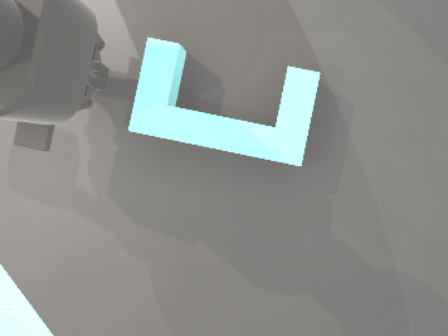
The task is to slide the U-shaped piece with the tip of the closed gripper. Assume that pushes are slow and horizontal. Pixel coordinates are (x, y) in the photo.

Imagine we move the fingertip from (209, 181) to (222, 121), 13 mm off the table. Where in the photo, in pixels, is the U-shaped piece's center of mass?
(223, 114)

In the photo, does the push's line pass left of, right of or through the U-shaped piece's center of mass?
Through it

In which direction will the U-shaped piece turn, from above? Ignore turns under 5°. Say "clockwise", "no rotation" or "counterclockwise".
no rotation
